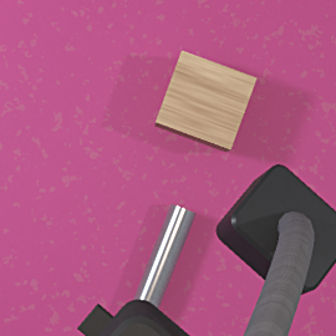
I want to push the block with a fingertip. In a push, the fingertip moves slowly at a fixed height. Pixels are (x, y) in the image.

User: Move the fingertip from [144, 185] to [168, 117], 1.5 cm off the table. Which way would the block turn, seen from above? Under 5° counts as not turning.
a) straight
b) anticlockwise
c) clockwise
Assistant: c
